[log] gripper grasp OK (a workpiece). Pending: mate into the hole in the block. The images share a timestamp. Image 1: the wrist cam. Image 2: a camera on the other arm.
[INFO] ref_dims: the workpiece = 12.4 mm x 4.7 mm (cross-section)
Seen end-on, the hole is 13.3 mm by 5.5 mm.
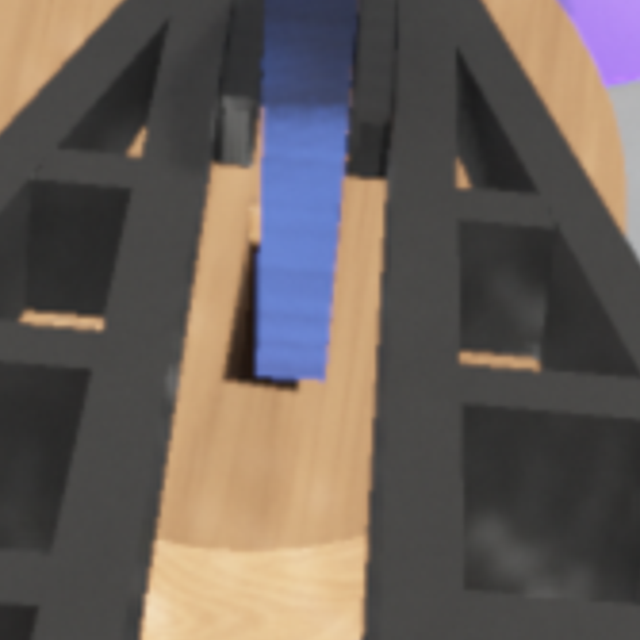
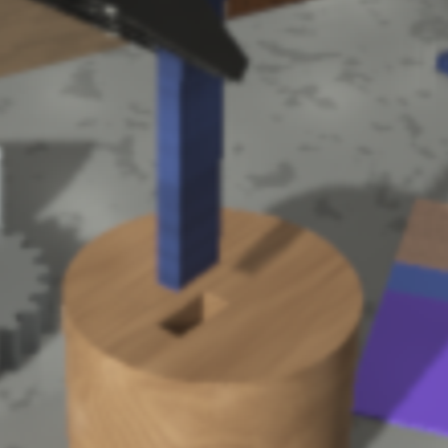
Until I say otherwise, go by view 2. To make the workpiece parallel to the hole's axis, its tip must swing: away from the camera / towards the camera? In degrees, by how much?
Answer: 1° away

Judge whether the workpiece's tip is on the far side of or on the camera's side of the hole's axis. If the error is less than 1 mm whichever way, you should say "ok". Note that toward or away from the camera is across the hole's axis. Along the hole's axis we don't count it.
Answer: Camera's side
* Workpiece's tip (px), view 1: (299, 293)
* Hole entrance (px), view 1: (273, 299)
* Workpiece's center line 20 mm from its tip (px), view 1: (305, 183)
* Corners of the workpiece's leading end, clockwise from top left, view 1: (274, 207), (340, 213), (325, 381), (257, 375)
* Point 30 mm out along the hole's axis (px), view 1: (285, 146)
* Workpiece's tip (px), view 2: (188, 272)
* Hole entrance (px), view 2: (191, 314)
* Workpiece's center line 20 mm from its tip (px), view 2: (190, 173)
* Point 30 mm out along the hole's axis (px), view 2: (193, 173)
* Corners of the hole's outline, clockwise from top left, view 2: (156, 324), (203, 292), (226, 304), (179, 337)
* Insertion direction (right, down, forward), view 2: [0.01, 0.88, 0.48]
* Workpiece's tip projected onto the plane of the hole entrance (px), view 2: (188, 327)
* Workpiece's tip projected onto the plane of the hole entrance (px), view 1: (294, 347)

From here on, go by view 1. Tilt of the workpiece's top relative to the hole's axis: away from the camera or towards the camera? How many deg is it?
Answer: 1° away
